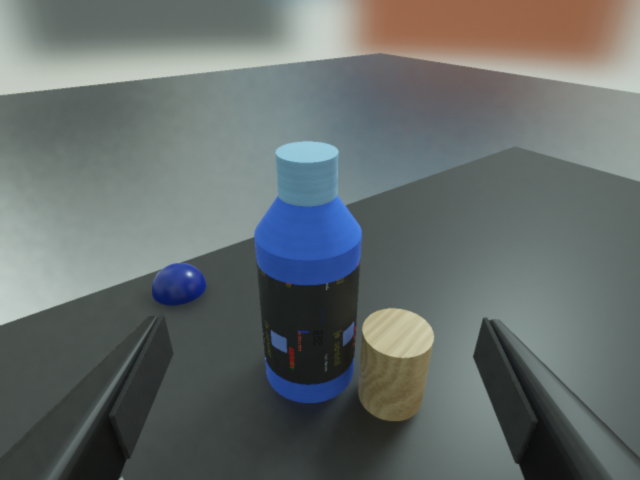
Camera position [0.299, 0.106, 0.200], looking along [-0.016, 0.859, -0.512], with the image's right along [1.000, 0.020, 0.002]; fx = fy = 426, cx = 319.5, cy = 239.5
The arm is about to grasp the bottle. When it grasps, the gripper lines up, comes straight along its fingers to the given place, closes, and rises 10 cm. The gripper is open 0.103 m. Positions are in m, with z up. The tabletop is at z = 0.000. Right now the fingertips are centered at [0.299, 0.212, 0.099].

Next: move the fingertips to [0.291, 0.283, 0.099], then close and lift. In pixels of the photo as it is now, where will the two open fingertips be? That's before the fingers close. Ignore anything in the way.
[202, 229] and [417, 231]

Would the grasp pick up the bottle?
Yes

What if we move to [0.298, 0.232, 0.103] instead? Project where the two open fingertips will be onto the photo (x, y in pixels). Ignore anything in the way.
[182, 288] and [460, 290]

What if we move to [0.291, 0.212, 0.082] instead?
[157, 370] and [447, 373]
